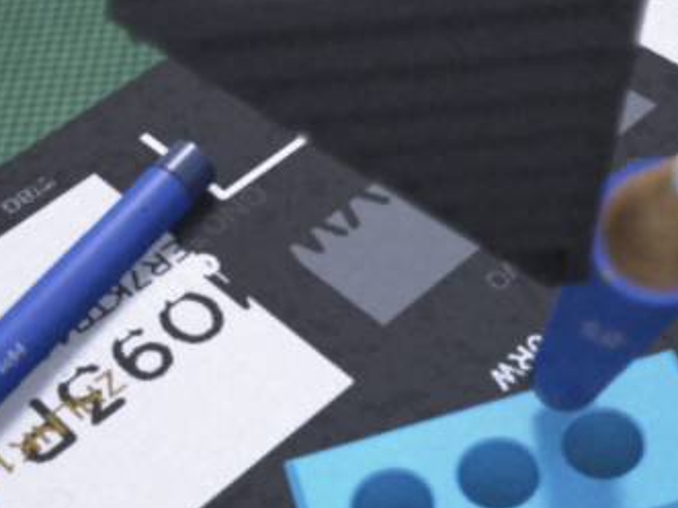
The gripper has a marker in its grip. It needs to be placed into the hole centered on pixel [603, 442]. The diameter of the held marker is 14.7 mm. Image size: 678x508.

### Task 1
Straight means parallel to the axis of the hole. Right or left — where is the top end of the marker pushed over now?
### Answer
It is pushed over to the right.
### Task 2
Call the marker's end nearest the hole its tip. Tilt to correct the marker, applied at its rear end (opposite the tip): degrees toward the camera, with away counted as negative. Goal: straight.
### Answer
-28.7°
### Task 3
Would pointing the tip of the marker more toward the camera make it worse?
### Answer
No
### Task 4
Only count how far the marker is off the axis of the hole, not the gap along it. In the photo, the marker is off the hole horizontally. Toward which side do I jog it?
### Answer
The right side
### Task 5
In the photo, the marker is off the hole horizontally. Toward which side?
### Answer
The left side
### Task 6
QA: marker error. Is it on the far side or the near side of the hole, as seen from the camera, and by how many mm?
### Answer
Far side, 11 mm
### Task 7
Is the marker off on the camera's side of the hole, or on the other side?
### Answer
the other side
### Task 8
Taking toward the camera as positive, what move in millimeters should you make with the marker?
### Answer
11 mm
